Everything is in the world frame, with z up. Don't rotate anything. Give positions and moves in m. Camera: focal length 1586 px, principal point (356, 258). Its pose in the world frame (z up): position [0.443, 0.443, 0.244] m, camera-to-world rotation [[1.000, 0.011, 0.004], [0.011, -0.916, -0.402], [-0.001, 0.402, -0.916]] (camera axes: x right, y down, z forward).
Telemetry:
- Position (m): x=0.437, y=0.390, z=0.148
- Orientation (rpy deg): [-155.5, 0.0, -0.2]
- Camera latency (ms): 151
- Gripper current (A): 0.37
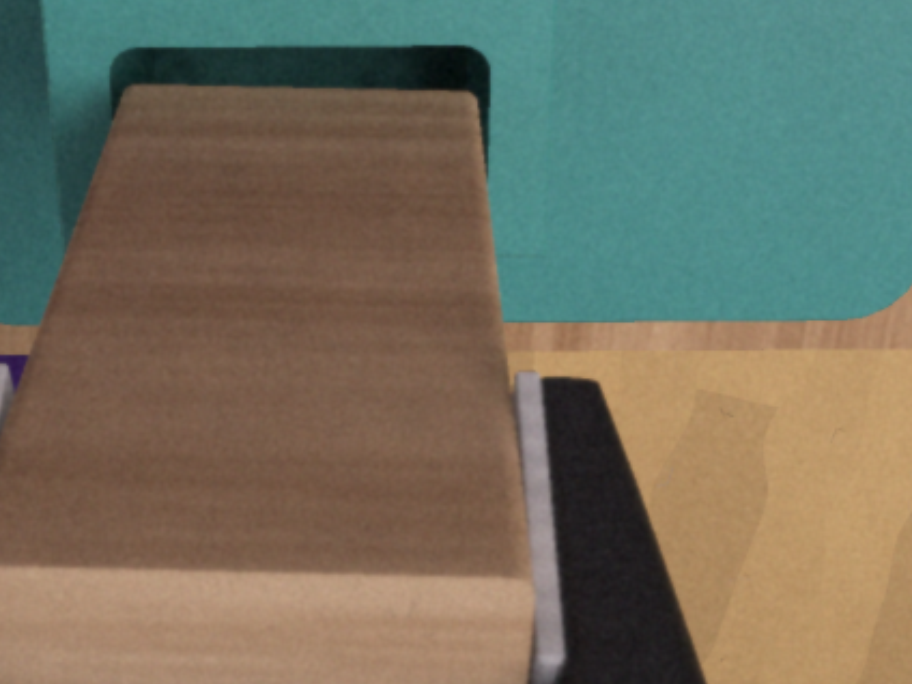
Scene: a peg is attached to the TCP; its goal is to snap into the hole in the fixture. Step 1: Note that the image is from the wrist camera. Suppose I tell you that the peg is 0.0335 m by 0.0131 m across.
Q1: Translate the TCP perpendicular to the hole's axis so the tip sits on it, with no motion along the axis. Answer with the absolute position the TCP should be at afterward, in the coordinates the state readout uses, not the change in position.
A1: x=0.437, y=0.392, z=0.148
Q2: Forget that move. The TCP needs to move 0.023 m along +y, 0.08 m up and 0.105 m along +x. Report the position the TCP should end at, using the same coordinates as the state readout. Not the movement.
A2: x=0.542, y=0.413, z=0.228
